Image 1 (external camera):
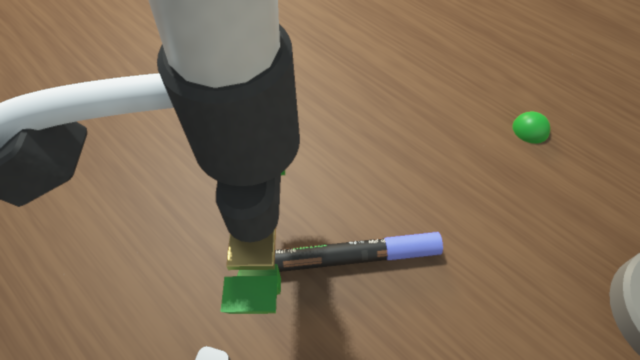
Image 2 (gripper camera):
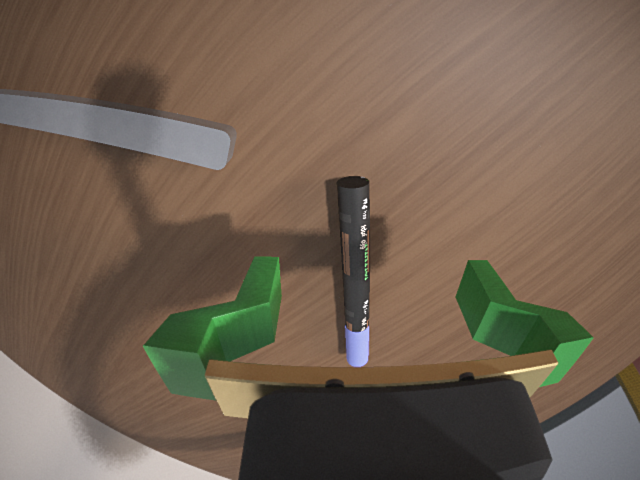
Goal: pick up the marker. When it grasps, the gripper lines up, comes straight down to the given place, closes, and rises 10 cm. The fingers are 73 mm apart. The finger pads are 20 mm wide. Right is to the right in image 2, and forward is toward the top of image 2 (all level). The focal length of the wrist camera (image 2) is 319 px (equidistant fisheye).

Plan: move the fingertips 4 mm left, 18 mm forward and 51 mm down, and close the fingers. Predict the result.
It's held firmly, and lifts cleanly.

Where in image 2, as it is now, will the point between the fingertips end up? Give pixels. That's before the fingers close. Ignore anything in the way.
(357, 183)

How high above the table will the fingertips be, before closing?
7 mm

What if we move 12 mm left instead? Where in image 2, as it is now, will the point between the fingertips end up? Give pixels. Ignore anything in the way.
(345, 279)

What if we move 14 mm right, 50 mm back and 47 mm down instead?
(379, 293)
